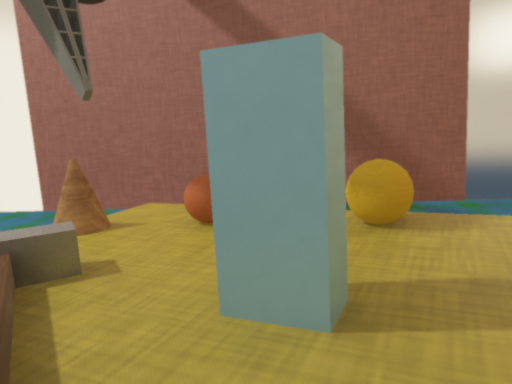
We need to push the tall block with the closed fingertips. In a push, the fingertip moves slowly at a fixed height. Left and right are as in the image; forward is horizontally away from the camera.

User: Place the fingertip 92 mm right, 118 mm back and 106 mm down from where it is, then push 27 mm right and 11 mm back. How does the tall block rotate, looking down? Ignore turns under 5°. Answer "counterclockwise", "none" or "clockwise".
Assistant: none
